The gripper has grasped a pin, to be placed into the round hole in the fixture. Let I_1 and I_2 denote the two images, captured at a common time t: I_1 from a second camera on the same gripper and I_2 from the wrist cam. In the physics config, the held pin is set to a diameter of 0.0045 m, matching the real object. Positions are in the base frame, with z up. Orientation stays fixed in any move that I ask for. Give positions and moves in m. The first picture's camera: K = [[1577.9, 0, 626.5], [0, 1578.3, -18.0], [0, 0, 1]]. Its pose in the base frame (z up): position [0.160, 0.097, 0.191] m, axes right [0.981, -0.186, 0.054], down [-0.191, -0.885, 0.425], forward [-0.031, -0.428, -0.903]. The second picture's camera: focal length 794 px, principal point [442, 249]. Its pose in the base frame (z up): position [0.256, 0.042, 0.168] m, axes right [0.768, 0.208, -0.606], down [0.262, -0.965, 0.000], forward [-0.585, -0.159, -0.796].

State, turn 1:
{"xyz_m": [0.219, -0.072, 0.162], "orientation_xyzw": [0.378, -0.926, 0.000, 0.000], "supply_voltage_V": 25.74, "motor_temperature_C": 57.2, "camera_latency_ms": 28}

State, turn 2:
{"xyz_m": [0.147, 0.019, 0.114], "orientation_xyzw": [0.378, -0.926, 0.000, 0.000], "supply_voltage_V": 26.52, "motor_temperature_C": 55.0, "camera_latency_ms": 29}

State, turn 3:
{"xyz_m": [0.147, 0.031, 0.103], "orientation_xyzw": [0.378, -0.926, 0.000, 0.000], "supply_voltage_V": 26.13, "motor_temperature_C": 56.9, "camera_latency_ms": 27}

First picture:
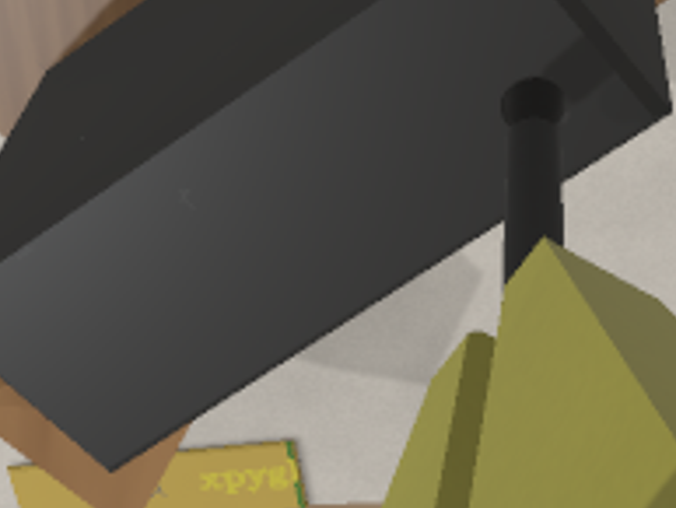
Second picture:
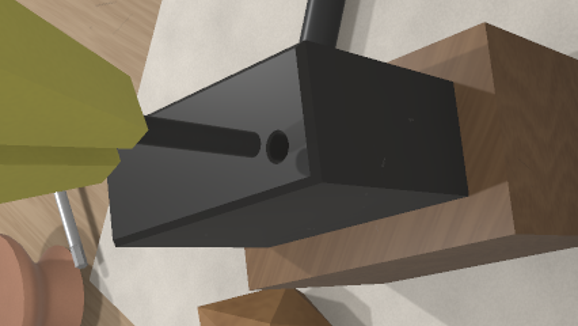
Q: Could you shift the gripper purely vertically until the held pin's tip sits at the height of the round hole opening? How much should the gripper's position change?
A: [0.000, 0.000, -0.005]

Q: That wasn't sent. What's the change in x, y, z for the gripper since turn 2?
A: [0.000, 0.012, -0.011]

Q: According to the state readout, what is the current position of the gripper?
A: [0.147, 0.031, 0.103]

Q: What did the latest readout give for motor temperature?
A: 56.9 C

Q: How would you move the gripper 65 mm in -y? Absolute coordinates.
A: [0.147, -0.034, 0.103]
